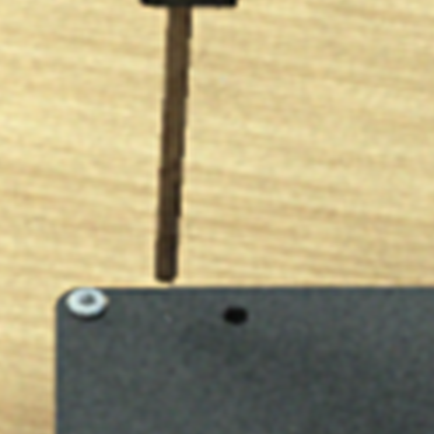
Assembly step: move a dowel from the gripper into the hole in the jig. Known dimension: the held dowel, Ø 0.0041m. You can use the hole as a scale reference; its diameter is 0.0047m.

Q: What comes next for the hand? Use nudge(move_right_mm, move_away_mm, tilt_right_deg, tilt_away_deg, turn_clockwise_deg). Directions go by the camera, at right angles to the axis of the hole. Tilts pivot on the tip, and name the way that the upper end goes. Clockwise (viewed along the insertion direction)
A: nudge(12.1, 1.2, 0, 0, 0)

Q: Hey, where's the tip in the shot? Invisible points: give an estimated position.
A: [165, 275]

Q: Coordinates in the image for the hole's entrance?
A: [235, 315]

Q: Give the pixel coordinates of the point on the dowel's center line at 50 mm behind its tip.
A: [178, 24]

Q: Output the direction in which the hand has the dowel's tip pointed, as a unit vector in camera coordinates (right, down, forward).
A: [-0.04, 0.83, 0.55]

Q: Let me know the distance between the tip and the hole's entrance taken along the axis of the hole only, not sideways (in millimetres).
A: 8.7 mm

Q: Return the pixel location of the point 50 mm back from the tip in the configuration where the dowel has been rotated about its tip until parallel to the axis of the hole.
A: [178, 23]

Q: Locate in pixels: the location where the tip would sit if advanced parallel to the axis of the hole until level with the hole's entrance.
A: [163, 315]
